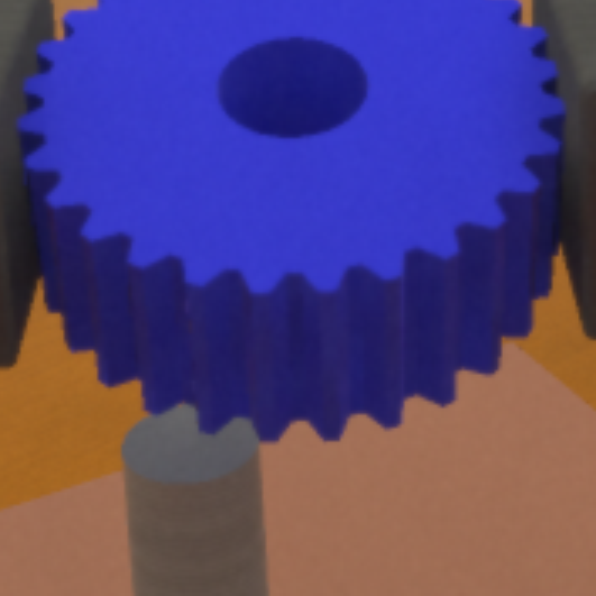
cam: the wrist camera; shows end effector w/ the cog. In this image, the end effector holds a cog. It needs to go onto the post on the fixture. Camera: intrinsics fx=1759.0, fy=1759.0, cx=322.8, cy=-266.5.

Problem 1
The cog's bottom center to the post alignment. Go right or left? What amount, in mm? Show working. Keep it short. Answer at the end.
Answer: Bottom at (298, 226), post at (190, 442)
Gap along the axis ≈ 17.9 mm
Pushed straight on, it lands at (309, 432)
Its miss has a component of 119.2 px right
Scale that way ≈ 12.43 px/mm
Offset = 119.2 / 12.43 = 9.6 mm
So: left, 9.6 mm

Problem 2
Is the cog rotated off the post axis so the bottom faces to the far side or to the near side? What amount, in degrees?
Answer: far side, 18°

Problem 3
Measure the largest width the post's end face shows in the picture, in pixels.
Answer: 138 px

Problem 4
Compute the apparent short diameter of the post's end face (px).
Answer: 79 px

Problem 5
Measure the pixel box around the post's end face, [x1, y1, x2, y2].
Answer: [121, 403, 259, 483]

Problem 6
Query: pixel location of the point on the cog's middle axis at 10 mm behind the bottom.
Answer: (294, 130)

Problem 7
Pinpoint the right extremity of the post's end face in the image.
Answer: (259, 435)

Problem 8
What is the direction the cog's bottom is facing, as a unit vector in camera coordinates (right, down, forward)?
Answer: [0.02, 0.87, 0.49]

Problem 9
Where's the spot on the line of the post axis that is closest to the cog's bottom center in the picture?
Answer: (176, 236)
